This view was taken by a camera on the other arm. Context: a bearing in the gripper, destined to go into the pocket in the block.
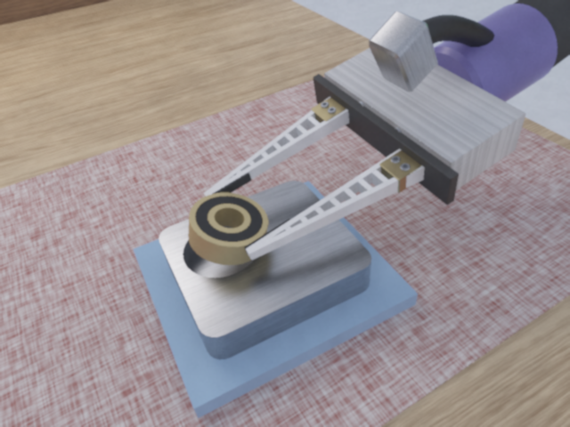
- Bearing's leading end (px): (226, 236)
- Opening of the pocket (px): (221, 248)
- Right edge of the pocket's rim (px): (258, 239)
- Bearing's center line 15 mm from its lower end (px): (229, 218)
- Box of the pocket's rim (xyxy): [182, 222, 259, 277]
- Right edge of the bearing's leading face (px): (263, 234)
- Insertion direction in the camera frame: [0.08, 0.74, 0.67]
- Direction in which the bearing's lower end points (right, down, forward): [-0.18, 0.73, 0.66]
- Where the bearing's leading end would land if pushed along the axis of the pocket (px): (228, 245)
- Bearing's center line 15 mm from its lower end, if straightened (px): (222, 217)

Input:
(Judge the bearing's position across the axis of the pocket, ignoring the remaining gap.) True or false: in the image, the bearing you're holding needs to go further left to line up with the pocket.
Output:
True

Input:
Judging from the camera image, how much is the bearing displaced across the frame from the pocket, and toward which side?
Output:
5.0 mm toward the right

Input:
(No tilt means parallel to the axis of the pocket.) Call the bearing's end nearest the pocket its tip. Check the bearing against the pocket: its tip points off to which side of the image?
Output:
Left

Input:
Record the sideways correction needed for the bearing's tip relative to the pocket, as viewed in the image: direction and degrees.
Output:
Right, 14°
